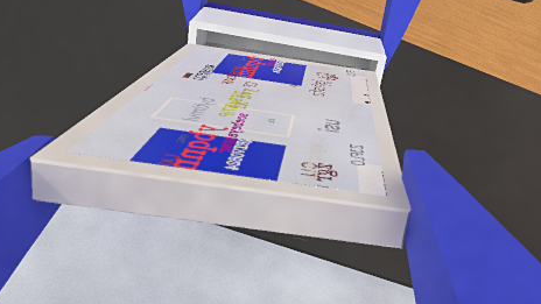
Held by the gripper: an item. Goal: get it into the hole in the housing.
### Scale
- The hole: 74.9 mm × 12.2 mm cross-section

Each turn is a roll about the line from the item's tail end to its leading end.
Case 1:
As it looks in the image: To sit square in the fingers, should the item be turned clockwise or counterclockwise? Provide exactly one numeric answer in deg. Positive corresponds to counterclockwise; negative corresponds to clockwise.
6

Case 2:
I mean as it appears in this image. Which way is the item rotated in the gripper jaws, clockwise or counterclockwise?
clockwise

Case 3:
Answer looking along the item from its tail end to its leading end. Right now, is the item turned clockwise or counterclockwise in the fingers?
clockwise
